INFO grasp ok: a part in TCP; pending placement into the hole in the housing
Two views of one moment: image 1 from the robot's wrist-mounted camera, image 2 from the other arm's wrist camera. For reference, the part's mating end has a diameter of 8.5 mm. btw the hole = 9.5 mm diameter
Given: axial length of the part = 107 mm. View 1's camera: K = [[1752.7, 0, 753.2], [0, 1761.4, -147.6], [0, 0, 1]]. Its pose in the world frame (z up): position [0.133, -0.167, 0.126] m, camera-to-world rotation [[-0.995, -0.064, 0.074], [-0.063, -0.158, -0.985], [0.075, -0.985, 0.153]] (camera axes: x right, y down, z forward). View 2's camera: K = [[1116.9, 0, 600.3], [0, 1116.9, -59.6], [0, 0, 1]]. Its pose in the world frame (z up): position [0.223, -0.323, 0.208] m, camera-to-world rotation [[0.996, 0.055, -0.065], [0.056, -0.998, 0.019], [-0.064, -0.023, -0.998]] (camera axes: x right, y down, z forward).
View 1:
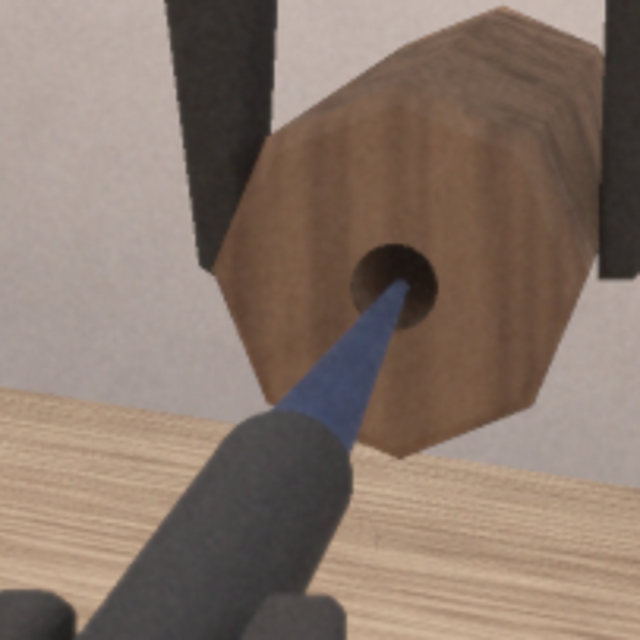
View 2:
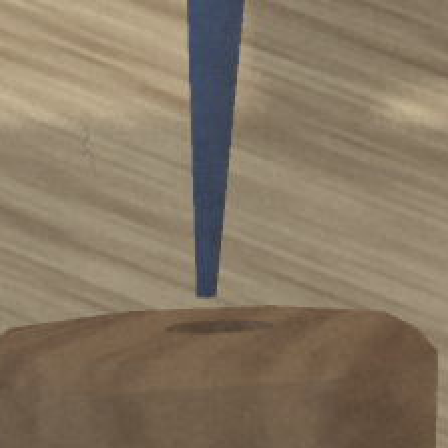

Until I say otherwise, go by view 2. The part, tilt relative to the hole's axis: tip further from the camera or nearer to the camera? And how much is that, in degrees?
1° nearer

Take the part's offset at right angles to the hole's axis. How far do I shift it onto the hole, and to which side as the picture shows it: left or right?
1.3 mm to the right

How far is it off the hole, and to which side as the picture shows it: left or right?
1.3 mm to the left

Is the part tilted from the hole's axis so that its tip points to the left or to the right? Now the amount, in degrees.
2° right

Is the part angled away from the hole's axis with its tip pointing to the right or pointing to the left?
right
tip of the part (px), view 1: (399, 287)
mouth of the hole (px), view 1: (394, 287)
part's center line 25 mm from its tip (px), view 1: (353, 363)
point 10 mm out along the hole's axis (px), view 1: (373, 314)
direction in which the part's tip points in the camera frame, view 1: [-0.03, -0.03, 1.00]
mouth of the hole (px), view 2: (219, 327)
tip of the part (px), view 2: (206, 297)
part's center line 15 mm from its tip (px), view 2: (211, 132)
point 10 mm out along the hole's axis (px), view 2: (227, 215)
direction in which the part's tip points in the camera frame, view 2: [0.04, 0.98, -0.21]
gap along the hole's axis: 2.7 mm
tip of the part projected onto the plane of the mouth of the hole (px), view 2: (204, 328)
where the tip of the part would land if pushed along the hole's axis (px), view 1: (405, 280)
